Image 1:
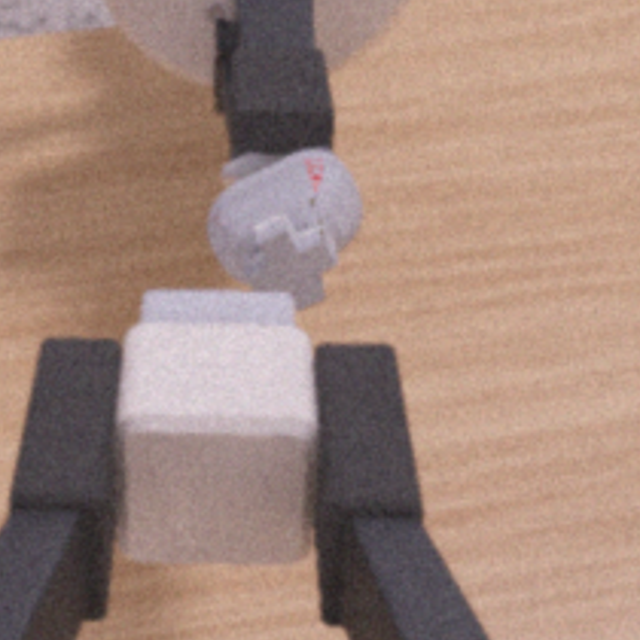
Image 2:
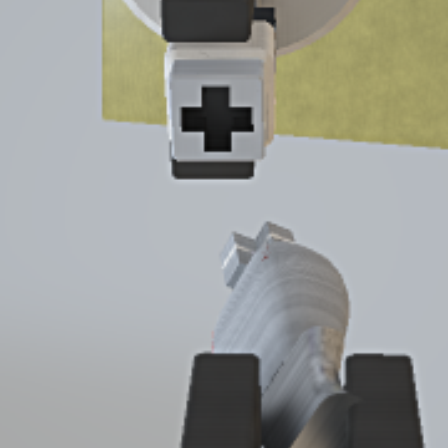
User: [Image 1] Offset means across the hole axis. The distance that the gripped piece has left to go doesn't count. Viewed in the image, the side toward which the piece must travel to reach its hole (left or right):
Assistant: Left

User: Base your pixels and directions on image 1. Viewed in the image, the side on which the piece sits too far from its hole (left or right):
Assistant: Right

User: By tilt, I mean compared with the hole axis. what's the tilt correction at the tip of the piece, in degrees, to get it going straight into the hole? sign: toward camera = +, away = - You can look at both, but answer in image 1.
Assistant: -10°

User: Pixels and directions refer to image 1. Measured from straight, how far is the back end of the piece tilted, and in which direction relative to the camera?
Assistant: 10°, away from the camera

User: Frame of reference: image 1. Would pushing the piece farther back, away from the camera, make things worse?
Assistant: Yes

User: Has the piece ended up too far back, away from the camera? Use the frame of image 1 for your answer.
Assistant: Yes

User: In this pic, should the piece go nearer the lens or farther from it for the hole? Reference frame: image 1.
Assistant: Nearer
